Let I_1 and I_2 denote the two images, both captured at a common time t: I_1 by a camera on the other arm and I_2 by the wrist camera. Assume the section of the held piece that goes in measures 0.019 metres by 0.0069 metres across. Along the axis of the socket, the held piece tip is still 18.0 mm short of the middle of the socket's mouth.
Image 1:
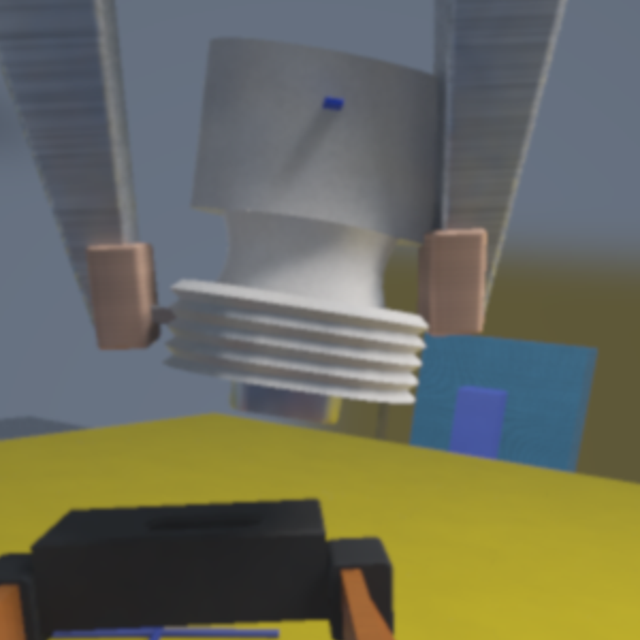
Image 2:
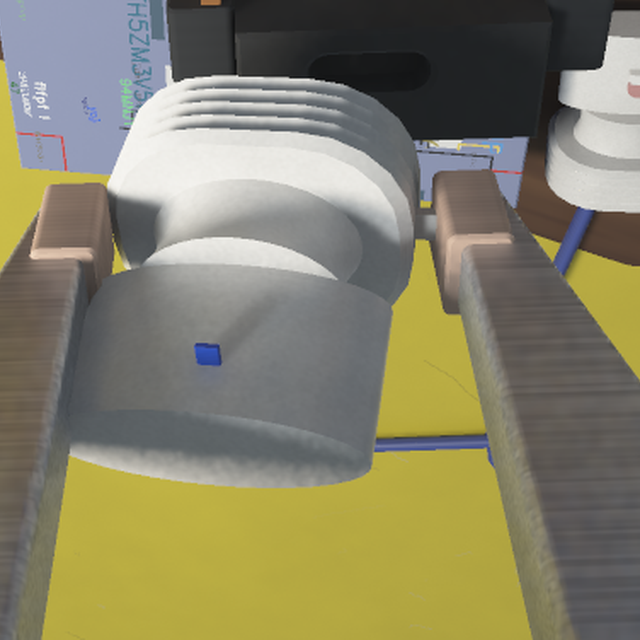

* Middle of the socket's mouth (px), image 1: [204, 521]
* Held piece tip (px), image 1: [283, 415]
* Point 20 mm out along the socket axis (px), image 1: [196, 407]
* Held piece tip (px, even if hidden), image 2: [280, 153]
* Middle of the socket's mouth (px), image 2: [369, 76]
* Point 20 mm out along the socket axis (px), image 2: [380, 155]
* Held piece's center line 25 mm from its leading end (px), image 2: [249, 270]
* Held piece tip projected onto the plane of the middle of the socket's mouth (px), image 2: [277, 83]
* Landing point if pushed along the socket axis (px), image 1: [288, 516]

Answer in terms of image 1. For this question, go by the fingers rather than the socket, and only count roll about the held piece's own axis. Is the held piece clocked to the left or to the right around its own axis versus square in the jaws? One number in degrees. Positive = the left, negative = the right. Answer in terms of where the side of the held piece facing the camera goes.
-3

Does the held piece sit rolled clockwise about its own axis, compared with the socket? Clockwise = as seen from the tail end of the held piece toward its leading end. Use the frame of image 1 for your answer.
No
